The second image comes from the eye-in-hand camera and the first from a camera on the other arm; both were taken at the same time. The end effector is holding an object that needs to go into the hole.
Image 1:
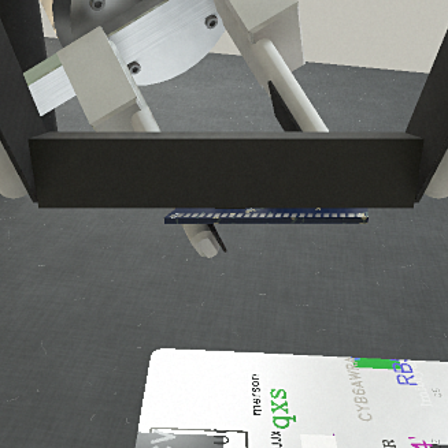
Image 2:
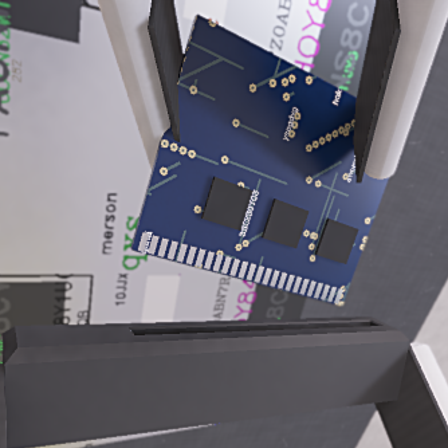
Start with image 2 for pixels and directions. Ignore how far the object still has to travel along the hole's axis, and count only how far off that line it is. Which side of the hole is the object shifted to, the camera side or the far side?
The far side, 13.2 mm.
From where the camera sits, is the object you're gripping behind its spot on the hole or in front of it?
Behind
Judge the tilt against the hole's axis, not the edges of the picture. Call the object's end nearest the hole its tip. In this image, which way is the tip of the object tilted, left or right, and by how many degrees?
Left, 11 degrees
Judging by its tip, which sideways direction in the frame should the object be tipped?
Right
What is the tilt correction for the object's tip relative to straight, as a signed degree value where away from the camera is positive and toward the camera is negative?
+6°
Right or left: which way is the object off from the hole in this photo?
It's off to the left.
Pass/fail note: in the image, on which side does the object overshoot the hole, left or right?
Left
